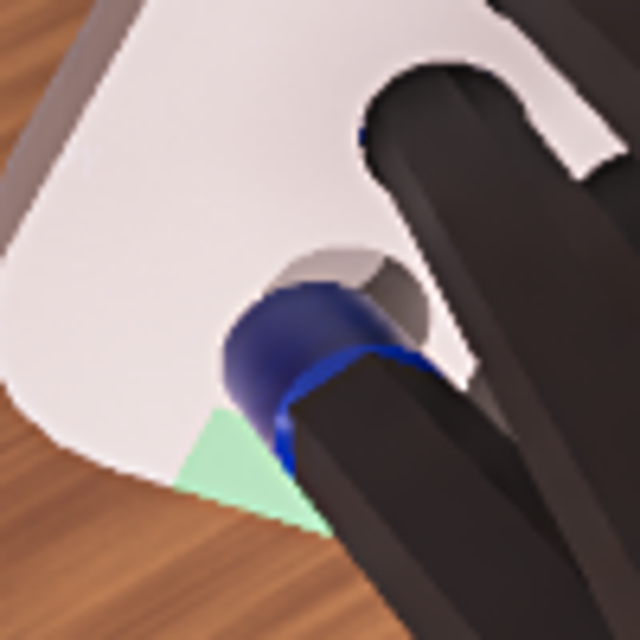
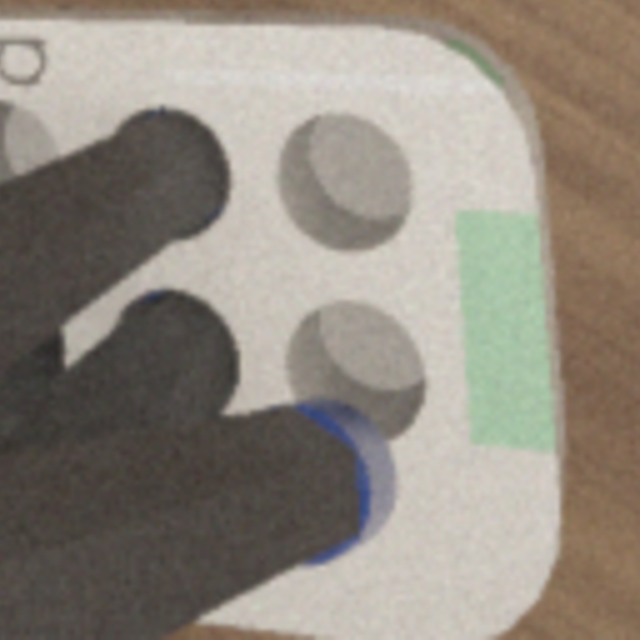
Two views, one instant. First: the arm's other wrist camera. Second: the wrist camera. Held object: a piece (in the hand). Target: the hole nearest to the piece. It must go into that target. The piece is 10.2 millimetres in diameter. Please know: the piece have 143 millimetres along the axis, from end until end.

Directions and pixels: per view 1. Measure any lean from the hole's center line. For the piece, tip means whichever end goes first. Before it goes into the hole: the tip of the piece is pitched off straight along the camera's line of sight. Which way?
Toward the lens

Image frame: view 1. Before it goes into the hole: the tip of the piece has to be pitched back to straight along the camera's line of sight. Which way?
Away from the lens

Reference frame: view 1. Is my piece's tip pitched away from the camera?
No.

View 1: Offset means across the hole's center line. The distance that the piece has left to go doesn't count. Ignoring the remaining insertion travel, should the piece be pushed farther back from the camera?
Yes.

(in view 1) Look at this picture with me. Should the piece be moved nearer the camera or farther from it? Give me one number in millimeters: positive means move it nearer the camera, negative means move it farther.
-3.4 mm

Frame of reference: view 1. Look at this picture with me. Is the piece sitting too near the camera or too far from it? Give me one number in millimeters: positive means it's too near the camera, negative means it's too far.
+3.4 mm

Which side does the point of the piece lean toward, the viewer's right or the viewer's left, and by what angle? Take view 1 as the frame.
The viewer's left, 8.7°

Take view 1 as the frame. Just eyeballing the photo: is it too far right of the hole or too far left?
It's too far left.

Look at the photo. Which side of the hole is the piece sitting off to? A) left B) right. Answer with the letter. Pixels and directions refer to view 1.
A

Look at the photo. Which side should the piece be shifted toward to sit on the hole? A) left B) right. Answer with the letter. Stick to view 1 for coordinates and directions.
B
